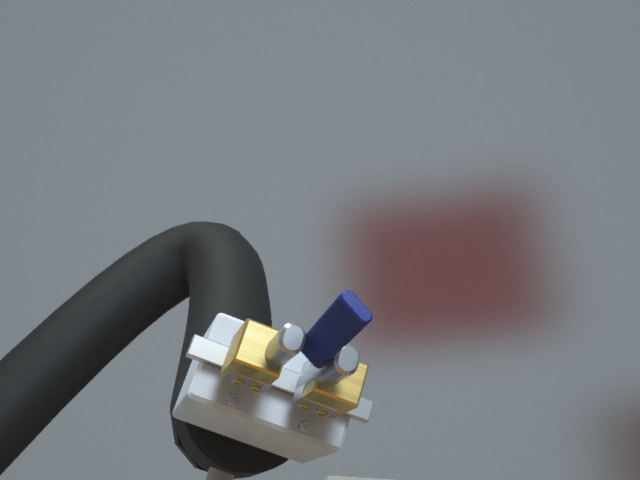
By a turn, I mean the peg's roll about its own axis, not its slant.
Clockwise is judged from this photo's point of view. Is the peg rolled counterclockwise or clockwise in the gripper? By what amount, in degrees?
clockwise, 30°
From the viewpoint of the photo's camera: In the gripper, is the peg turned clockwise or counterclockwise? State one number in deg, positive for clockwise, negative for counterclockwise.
30
